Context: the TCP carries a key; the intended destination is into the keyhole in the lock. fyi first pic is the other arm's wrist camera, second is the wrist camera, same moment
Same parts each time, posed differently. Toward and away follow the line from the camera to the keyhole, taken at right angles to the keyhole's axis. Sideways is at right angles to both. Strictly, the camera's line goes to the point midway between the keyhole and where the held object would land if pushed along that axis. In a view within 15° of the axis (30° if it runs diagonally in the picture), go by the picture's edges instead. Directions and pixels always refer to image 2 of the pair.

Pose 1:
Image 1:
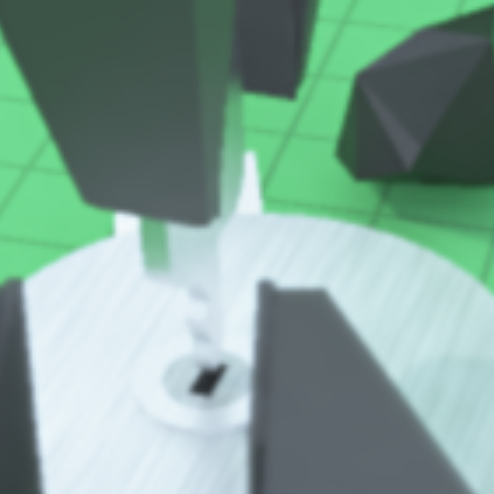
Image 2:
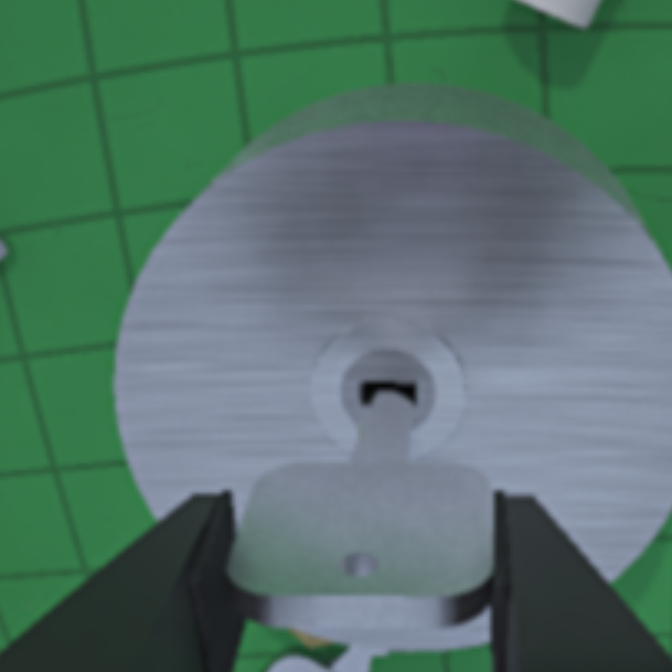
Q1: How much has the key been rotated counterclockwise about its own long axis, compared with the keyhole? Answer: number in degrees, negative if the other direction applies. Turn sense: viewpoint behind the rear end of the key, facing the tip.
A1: 0
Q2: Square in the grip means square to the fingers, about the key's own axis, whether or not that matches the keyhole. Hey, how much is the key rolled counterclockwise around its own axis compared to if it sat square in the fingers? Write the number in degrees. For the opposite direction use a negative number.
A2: 0
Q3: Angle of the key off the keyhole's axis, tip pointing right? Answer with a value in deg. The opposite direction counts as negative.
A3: 0
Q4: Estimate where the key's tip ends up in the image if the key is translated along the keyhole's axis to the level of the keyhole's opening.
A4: (388, 393)
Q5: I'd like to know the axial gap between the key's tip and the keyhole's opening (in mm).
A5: 3 mm

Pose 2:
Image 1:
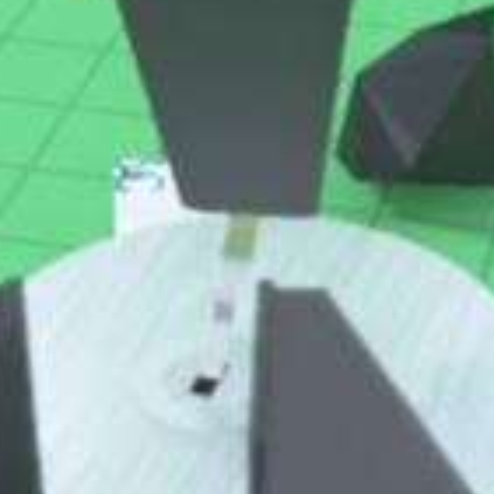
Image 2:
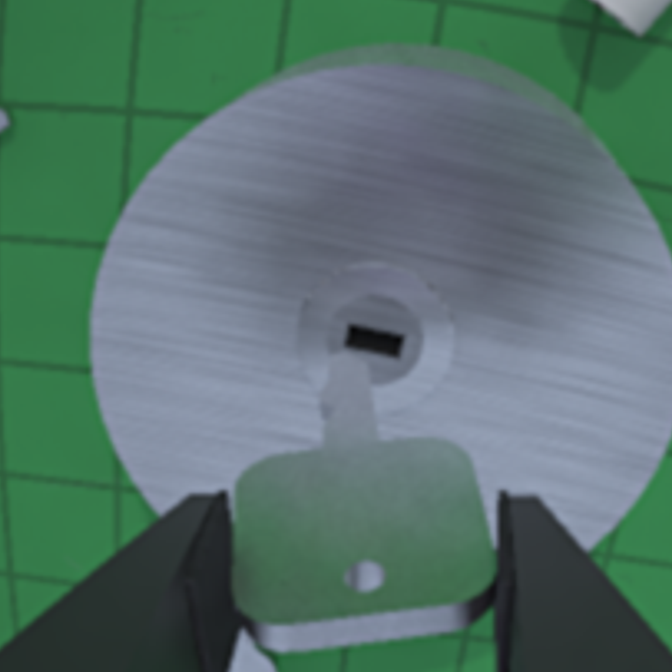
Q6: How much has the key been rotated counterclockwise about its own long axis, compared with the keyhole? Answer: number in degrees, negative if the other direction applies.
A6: 16
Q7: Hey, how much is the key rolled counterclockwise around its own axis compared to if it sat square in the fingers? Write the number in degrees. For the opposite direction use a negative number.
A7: 2
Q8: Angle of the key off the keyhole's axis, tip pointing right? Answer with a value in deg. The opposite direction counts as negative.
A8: -11
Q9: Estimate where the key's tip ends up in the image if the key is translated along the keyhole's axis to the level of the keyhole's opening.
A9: (343, 349)
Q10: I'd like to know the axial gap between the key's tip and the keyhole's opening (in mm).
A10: 5 mm

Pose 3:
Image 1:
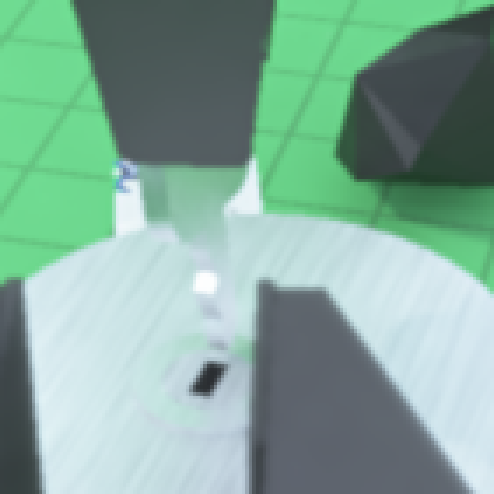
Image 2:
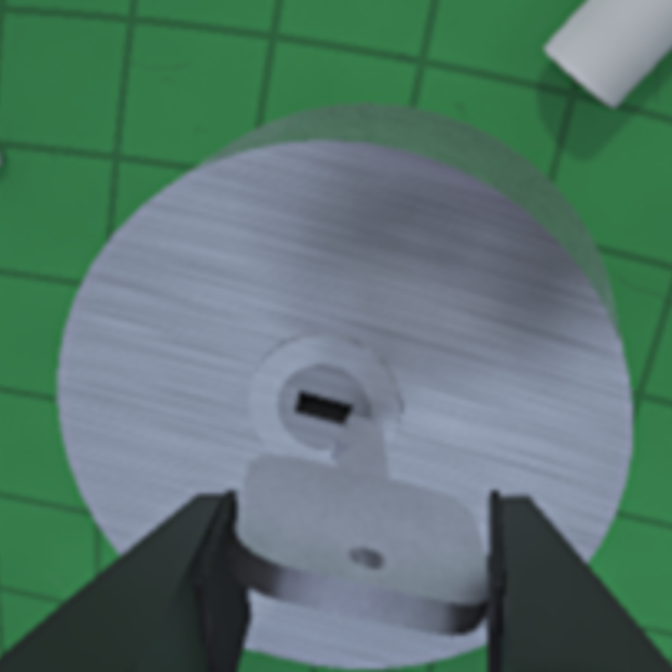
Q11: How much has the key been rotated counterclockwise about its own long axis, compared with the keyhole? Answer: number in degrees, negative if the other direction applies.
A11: -2
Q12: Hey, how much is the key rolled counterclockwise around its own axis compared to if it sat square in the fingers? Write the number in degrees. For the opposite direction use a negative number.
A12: -17
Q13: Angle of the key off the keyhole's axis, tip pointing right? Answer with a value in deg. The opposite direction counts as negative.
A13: -8
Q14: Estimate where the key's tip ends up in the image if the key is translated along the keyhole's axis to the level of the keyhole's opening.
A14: (357, 418)
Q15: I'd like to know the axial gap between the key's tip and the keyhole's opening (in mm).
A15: 2 mm

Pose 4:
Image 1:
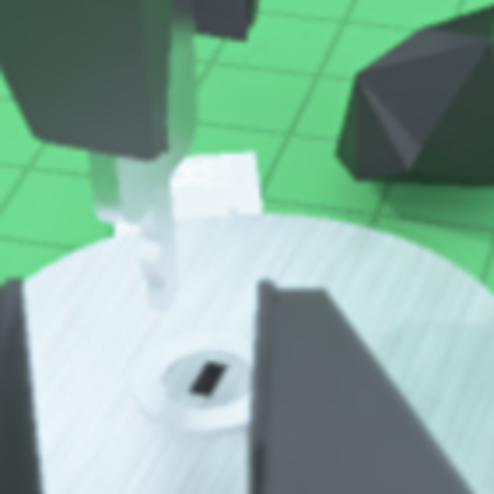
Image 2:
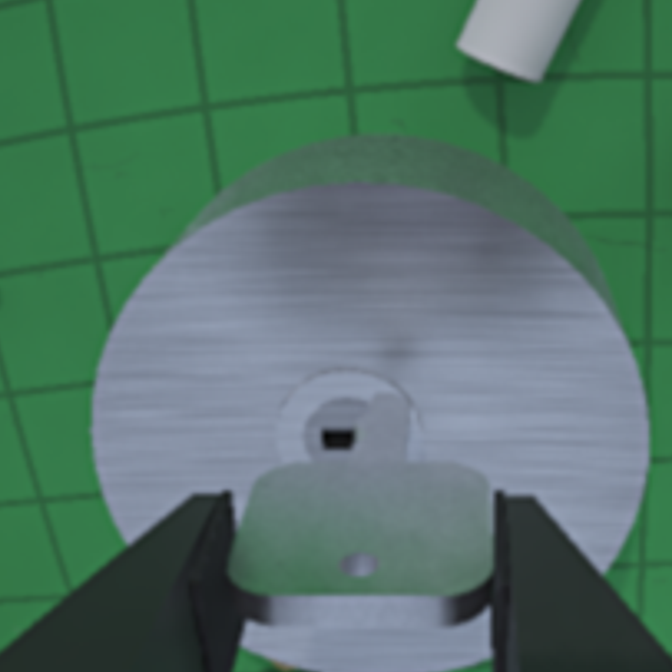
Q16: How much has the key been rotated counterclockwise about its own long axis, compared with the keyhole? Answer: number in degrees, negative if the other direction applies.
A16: 0
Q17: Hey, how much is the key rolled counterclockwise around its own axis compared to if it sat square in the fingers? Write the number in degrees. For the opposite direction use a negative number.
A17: 0
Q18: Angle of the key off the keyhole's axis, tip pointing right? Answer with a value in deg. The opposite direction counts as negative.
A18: 0
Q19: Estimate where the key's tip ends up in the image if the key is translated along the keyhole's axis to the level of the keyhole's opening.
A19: (387, 382)
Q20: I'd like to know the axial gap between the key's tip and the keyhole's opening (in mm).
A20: 6 mm
